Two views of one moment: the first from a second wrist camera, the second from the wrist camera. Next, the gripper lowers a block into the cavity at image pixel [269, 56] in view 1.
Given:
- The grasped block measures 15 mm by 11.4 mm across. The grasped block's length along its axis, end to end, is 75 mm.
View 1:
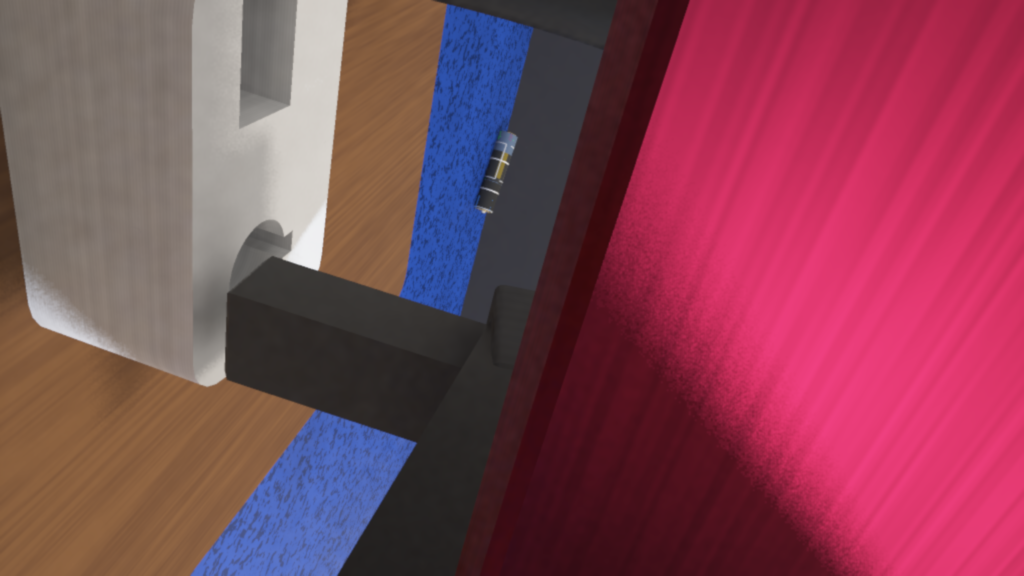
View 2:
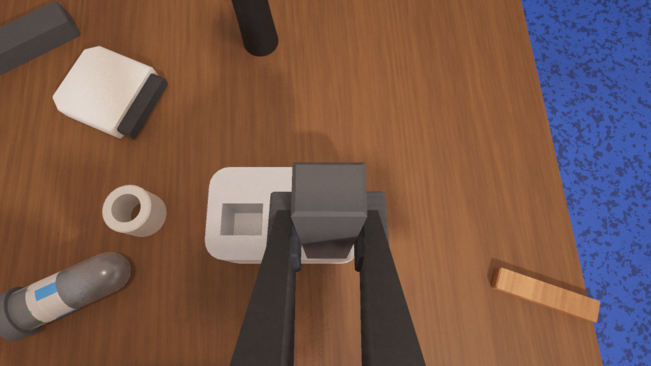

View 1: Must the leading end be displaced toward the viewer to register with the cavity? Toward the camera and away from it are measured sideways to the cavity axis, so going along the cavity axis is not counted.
yes

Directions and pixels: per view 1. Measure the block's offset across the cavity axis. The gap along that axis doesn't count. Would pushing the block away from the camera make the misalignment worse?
Yes

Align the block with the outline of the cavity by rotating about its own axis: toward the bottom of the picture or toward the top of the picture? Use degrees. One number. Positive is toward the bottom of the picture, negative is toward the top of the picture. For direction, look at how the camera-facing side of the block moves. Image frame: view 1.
0.0

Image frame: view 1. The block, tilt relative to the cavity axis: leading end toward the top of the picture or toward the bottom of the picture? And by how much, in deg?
down, 1.0°

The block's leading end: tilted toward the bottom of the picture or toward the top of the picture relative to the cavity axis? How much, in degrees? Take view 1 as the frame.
down, 1.0°

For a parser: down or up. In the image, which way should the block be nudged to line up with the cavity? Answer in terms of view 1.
up

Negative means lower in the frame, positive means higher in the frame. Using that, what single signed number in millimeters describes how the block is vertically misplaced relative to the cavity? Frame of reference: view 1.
-35.0 mm

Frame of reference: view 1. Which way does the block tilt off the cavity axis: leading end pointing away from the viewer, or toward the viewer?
toward
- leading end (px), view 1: x=244, y=315
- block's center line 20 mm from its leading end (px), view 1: x=374, y=357
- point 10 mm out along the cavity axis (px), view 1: x=338, y=78
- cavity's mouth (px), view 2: x=241, y=219
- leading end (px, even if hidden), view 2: x=326, y=243
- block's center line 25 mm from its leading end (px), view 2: x=327, y=232
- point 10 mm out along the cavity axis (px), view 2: x=236, y=214
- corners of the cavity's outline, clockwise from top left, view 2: x=222, y=203, x=263, y=203, x=261, y=235, x=220, y=235
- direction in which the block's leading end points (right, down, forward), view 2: [-0.01, 0.29, 0.96]
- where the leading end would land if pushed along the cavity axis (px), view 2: x=326, y=245
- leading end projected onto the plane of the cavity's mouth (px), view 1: x=218, y=306

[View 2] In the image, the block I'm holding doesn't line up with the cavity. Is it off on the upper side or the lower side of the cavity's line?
lower

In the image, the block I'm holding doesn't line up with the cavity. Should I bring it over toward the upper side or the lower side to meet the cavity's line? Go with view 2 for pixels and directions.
upper
